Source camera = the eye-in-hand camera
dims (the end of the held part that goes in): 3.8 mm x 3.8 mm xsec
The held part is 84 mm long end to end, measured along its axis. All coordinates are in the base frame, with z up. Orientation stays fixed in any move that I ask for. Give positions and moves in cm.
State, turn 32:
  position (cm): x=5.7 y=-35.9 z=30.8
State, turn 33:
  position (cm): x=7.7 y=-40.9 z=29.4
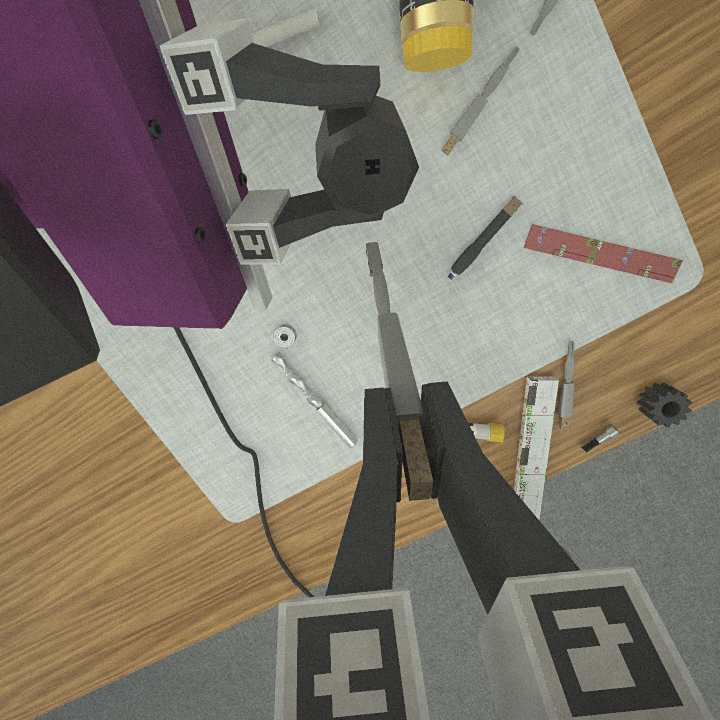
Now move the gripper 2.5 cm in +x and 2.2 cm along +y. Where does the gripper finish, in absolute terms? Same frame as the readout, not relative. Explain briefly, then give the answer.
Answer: Now at x=7.7 y=-40.9 z=29.4
Move by x=2.5 y=2.2 z=0.0
x: 7.7 + 2.5 = 10.2
y: -40.9 + 2.2 = -38.7
z: 29.4 + 0.0 = 29.4
Final answer: x=10.2 y=-38.7 z=29.4
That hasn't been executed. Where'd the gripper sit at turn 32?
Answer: x=5.7 y=-35.9 z=30.8
